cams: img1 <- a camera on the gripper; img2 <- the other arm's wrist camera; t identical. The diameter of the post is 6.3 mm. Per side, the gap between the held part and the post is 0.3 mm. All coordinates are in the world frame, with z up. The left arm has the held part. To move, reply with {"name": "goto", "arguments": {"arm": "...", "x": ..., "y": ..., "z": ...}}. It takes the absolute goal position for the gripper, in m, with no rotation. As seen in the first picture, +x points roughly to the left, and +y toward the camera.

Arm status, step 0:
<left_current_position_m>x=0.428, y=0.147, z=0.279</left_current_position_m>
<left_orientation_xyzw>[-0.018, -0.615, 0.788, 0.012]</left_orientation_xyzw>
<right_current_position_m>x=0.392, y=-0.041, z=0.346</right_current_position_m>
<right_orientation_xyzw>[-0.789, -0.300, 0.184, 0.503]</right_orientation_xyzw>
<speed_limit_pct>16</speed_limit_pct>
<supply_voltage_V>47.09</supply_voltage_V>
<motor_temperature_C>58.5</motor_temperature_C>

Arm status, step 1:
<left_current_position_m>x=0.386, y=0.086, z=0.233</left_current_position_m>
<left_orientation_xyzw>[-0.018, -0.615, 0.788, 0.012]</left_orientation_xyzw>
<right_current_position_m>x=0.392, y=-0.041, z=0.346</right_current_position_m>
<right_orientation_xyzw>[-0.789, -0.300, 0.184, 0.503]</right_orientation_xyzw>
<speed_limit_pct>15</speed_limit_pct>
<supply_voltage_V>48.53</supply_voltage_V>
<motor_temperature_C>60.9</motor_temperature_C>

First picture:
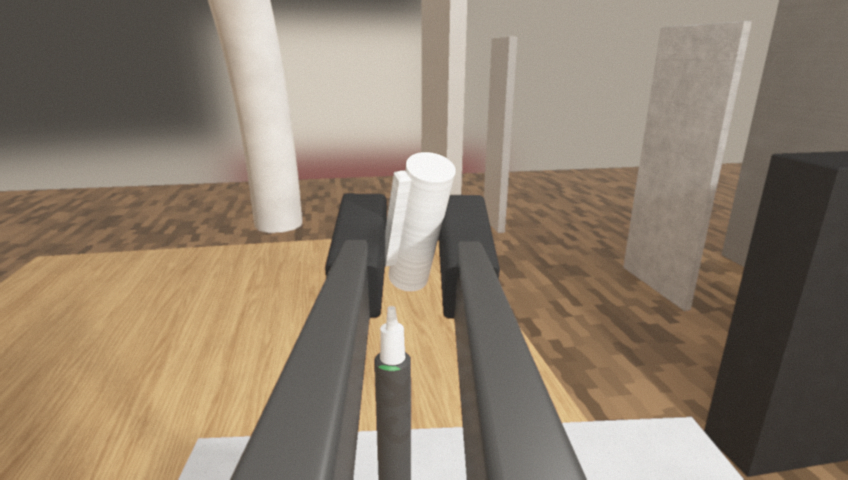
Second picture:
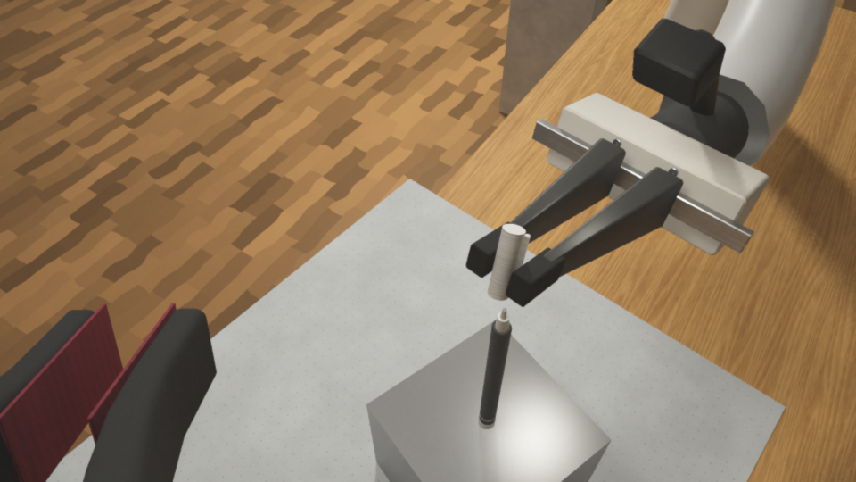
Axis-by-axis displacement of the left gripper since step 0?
x=-0.042, y=-0.061, z=-0.046

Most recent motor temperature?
60.9 C

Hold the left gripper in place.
{"name": "goto", "arguments": {"arm": "left", "x": 0.386, "y": 0.086, "z": 0.233}}
